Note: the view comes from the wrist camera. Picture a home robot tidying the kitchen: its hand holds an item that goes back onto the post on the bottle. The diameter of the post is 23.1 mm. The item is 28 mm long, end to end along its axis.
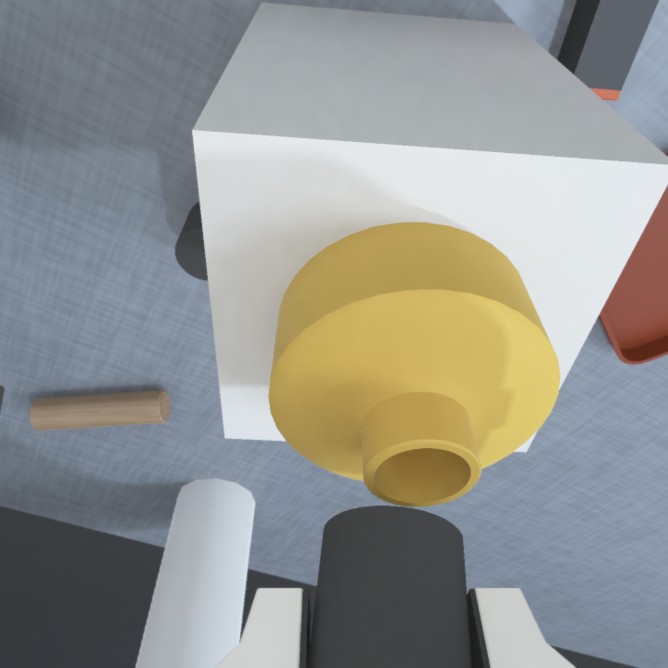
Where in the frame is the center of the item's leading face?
(392, 536)

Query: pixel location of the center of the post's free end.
(422, 477)

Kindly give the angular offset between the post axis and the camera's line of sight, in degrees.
57 degrees

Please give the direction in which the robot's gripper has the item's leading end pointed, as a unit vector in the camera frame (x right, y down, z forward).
[0.10, -0.73, 0.68]

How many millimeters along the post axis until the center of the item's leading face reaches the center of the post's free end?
6.5 mm

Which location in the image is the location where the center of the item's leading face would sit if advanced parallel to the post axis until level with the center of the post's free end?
(389, 507)

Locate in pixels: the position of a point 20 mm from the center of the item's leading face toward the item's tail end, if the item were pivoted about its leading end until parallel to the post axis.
(401, 646)

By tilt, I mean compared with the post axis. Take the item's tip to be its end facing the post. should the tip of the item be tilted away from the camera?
yes

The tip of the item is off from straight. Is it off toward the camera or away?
toward

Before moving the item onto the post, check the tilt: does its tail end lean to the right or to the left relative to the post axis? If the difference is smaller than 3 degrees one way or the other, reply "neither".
left

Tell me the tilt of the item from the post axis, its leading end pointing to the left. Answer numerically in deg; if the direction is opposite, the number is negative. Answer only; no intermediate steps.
-6

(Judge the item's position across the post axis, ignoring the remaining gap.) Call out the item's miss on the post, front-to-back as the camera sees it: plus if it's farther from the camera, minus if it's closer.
+10.1 mm
